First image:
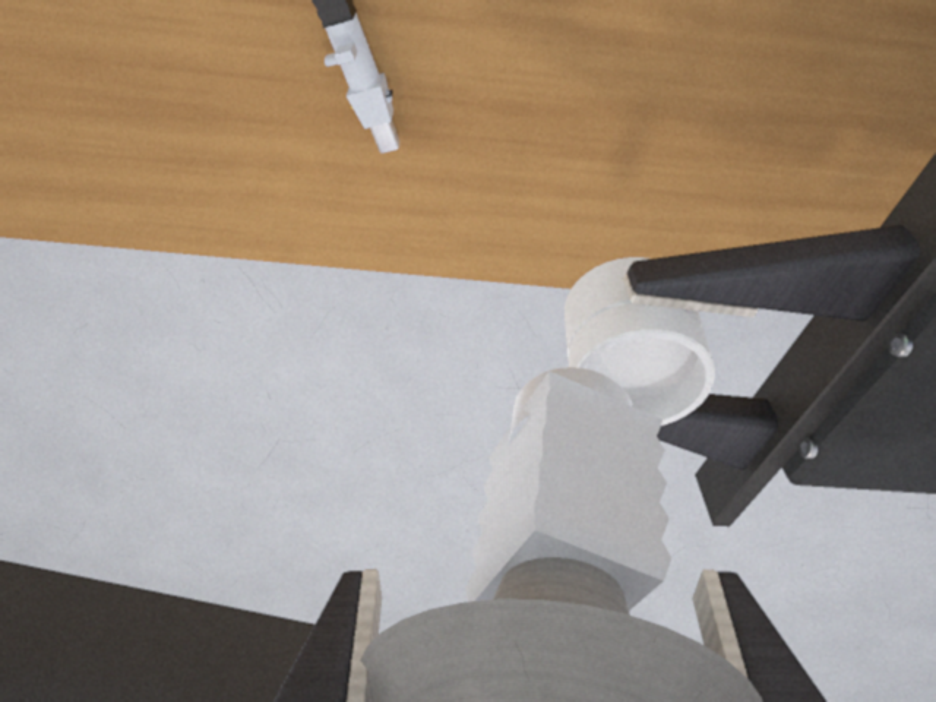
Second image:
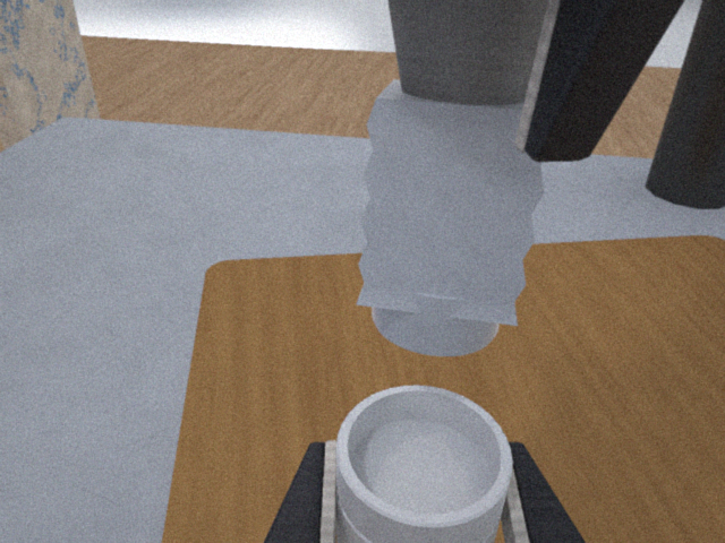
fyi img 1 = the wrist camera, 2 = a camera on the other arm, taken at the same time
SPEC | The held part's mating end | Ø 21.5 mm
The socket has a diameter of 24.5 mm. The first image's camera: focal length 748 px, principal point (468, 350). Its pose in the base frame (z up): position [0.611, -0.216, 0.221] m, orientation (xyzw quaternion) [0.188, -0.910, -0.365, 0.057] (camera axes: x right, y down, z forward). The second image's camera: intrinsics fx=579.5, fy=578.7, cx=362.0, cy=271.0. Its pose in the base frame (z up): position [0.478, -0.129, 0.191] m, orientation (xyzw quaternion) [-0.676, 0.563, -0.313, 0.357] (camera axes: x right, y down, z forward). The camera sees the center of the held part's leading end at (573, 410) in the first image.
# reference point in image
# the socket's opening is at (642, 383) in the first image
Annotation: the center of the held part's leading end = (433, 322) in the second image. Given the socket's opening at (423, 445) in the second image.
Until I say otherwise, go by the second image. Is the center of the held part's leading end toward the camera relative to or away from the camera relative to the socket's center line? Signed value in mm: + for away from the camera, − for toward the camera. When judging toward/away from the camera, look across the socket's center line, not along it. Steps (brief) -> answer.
The second image: tip at (433, 322), socket at (423, 445)
The first image: tip at (573, 410), socket at (642, 383)
Let g be the gap along the axis, d the offset away from the second image's camera, and s the offset to the right in the second image
s ≈ -0.7 mm
In the second image it looks 20.3 mm out along the axis: 0.65 g + 0.76 d = 20.3
In the first image it looks 2.6 mm out along the axis: 0.73 g - 0.43 d - 0.53 s = 2.6
Solving: g = 12.5 mm, d = 16.0 mm
Final answer: 16.0
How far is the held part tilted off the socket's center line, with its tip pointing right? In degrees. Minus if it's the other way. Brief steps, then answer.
Tip at (433, 322)
30 mm back along its center line: (455, 149)
If it were straight, that would be at (452, 157)
The difference has a component of 2.2 px right
At about 6.92 px/mm, that's 2.2 / 6.92 = 0.3 mm
Its rear end leans asin(0.3 / 30) = 1° that way, so its tip points left
Final answer: -1
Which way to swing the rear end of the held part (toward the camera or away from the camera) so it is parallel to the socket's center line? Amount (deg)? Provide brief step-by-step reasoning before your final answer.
If it were straight, the held part would be seen about 52° from end-on
It's seen about 60° from end-on
Its rear end leans 60 - 52 = 8° away from the camera, so its tip points toward the camera
Final answer: 8° toward
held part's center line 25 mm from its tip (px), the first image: (566, 521)
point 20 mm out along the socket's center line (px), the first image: (657, 464)
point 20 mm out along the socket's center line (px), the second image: (434, 351)
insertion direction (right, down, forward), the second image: [-0.02, 0.84, 0.55]
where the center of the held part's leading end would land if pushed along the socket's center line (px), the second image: (427, 376)
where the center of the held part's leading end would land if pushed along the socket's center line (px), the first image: (569, 361)
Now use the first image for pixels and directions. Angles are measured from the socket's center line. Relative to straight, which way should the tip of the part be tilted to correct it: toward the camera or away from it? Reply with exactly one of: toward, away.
toward
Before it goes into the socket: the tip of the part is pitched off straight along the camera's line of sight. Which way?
Away from the lens
